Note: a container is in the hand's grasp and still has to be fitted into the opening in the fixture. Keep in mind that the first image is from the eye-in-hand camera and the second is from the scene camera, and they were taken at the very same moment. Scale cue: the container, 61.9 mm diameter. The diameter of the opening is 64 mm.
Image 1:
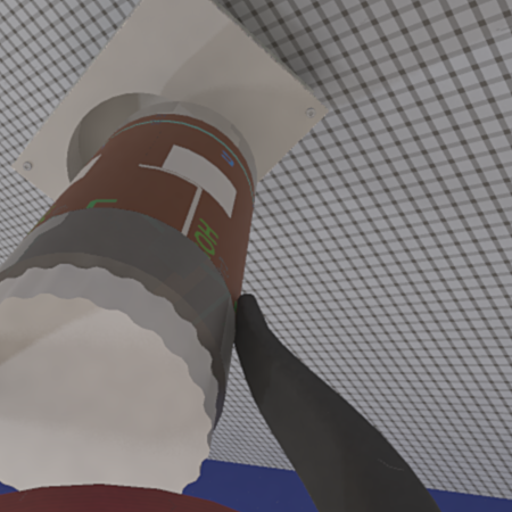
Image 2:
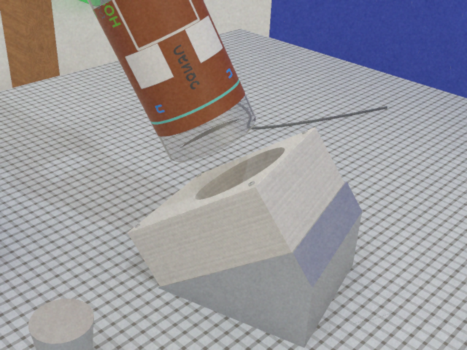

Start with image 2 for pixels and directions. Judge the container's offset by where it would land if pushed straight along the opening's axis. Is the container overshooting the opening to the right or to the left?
left

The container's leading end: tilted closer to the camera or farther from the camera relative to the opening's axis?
Farther

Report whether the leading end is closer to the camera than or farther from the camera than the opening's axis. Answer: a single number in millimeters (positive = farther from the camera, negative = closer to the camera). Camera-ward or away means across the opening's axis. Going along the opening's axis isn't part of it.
17.1

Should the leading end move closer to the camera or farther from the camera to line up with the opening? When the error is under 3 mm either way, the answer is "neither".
Closer

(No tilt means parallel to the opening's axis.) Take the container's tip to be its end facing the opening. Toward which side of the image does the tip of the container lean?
Left

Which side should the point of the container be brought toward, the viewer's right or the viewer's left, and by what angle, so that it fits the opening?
The viewer's right, 3.3°
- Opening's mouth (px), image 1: [138, 166]
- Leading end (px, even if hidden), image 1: [178, 176]
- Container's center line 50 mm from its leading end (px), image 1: [154, 230]
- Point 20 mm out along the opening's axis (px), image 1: [136, 180]
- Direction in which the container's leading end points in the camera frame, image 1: [0.23, -0.44, 0.87]
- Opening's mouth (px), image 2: [239, 172]
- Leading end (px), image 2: [213, 139]
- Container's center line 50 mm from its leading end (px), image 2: [179, 69]
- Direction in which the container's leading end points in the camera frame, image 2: [0.41, 0.85, 0.33]
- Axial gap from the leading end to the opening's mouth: 24.5 mm
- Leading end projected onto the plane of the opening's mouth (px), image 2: [231, 171]
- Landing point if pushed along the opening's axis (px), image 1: [178, 159]
